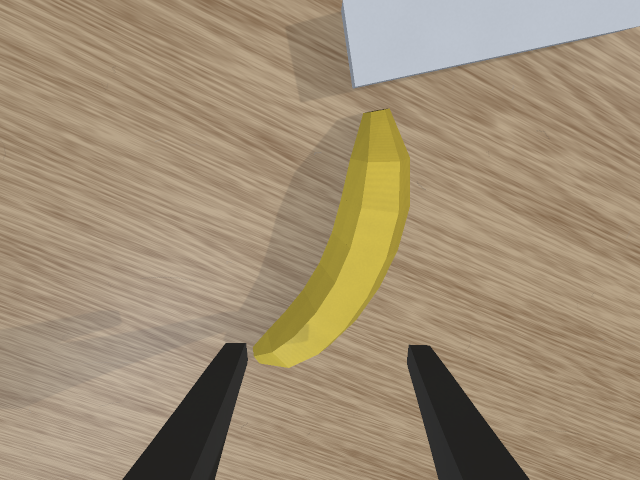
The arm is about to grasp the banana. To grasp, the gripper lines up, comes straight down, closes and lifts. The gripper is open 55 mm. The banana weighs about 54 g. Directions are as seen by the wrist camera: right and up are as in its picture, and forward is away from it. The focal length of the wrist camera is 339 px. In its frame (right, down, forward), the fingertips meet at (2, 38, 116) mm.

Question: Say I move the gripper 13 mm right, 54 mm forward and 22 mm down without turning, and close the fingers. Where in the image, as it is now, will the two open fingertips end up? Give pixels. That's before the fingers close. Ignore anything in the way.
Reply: (295, 359) and (404, 360)

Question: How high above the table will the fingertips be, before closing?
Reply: 10 mm

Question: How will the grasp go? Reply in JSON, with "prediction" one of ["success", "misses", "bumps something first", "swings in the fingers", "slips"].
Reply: {"prediction": "bumps something first"}
